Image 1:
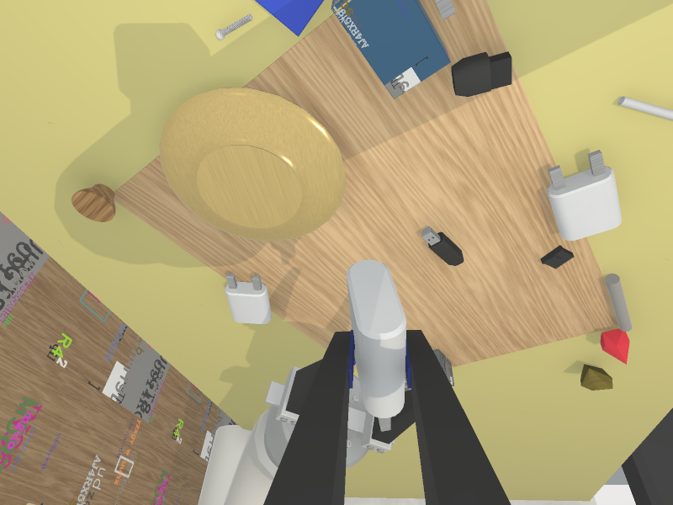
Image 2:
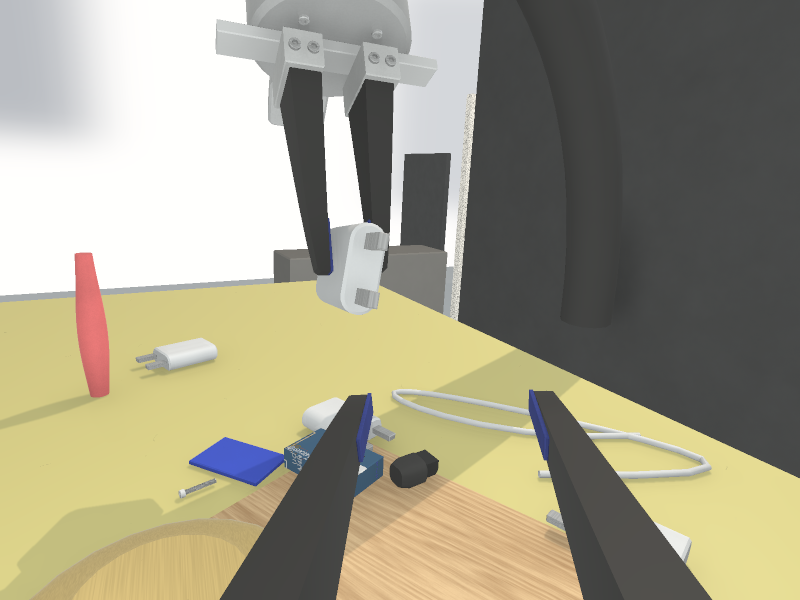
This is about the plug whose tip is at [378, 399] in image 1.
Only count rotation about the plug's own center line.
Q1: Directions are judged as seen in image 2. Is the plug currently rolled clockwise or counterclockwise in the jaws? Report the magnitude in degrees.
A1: clockwise, 10°

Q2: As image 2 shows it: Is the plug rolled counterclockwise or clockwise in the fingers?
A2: clockwise

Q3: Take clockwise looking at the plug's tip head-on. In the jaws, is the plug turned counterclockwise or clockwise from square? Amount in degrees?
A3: clockwise, 10°

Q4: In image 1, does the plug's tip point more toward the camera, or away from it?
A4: away

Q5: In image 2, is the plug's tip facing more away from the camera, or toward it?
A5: toward
